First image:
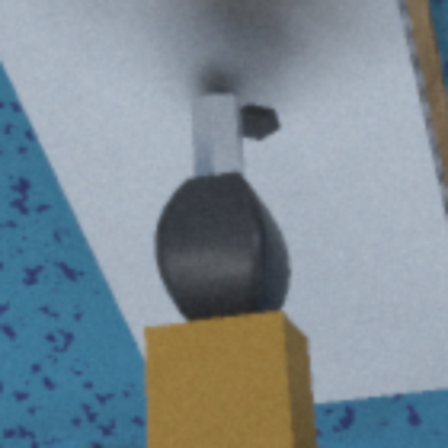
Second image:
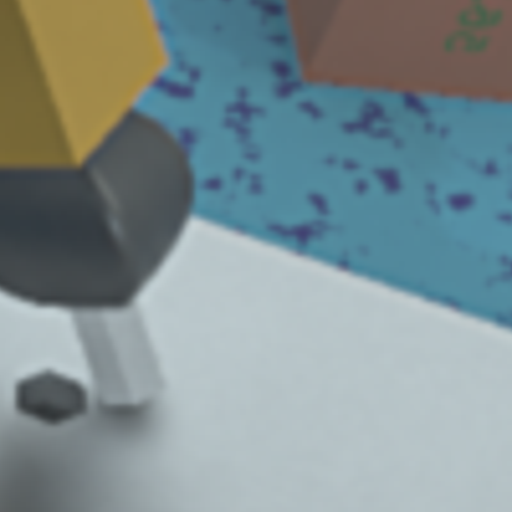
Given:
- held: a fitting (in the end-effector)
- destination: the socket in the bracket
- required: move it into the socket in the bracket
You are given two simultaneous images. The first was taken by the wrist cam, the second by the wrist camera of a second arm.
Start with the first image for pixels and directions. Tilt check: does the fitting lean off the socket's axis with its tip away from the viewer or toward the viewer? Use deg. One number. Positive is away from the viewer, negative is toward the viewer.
-24
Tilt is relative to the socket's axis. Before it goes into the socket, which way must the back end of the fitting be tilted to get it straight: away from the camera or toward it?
The back end must be tilted 24° toward the camera.
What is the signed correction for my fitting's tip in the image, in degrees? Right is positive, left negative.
6°
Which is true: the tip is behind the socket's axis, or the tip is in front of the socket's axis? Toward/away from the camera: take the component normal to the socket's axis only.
in front
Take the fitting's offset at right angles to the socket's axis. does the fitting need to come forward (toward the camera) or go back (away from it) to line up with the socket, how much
back, 3.6 mm
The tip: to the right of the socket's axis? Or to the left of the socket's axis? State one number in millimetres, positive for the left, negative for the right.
3.8
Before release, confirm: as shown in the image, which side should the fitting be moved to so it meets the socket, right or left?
Right
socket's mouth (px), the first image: [254, 122]
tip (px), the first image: [215, 102]
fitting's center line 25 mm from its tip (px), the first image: [232, 381]
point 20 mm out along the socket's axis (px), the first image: [250, 296]
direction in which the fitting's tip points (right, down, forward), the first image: [-0.07, -0.87, 0.49]
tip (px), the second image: [133, 386]
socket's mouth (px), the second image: [50, 397]
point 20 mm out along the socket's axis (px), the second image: [77, 166]
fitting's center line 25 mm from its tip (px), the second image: [17, 61]
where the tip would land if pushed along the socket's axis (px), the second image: [132, 397]
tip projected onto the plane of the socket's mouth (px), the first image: [216, 93]
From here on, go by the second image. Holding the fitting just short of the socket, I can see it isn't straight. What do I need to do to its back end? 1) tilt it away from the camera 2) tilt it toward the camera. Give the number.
2
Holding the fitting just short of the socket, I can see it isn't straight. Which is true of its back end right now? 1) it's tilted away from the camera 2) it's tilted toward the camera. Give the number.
1
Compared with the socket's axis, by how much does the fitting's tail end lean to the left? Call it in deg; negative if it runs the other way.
22
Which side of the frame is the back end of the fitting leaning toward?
Left
